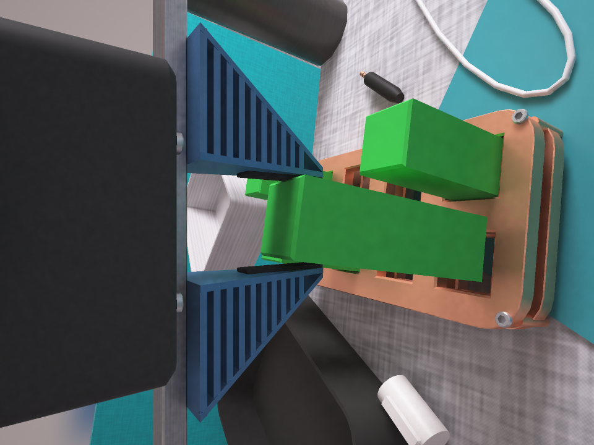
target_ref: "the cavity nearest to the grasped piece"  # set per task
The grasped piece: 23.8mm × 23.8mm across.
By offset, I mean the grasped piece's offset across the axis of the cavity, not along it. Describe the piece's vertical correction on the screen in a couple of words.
Move it down

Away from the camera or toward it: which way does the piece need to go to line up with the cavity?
away

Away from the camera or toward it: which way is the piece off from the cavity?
toward

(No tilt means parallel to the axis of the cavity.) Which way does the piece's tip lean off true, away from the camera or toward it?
Toward
